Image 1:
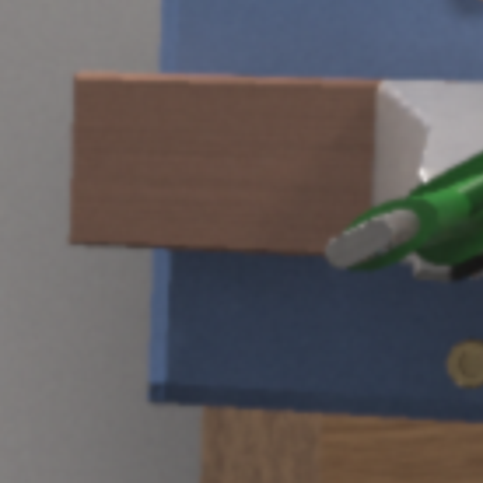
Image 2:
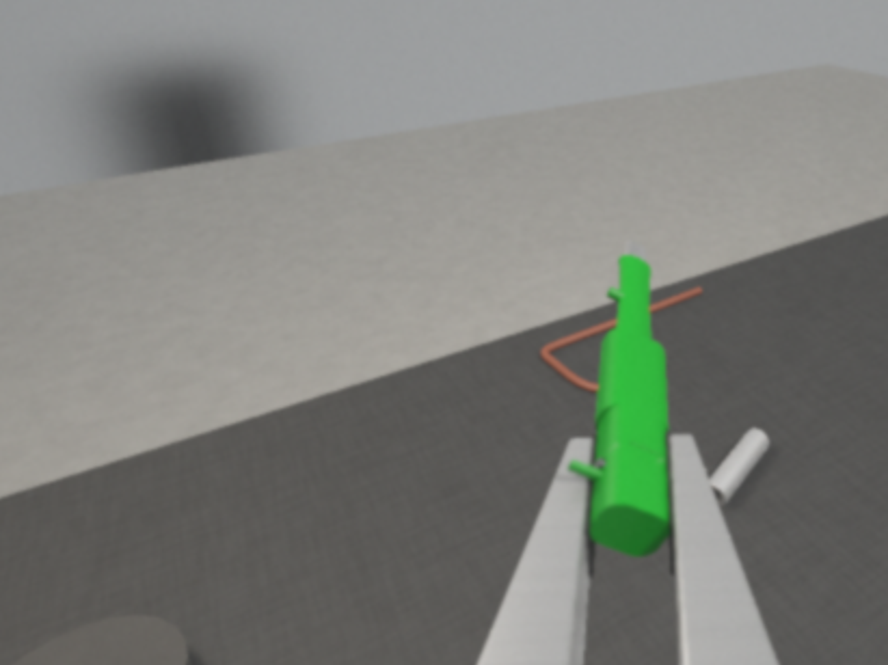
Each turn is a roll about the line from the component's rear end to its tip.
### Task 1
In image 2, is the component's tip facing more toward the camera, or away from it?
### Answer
Away

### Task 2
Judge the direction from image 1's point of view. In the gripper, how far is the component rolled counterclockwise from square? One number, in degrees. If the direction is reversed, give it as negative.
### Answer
30

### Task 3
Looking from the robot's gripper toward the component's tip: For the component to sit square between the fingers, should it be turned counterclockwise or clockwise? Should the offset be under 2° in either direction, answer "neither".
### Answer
Counterclockwise
